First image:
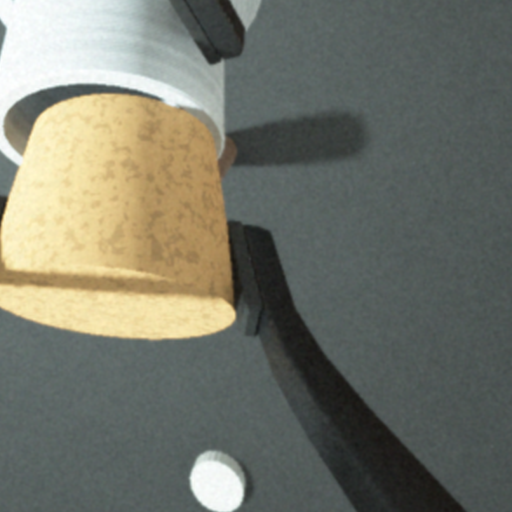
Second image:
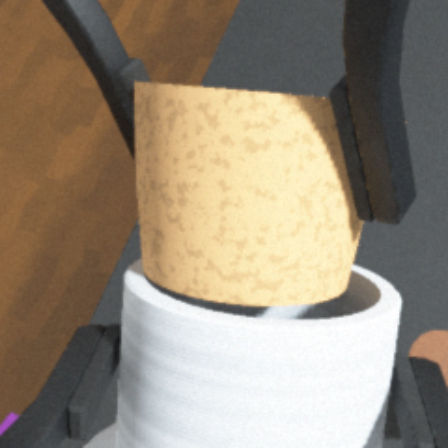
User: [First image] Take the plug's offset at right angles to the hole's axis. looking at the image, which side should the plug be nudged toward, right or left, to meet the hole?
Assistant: left
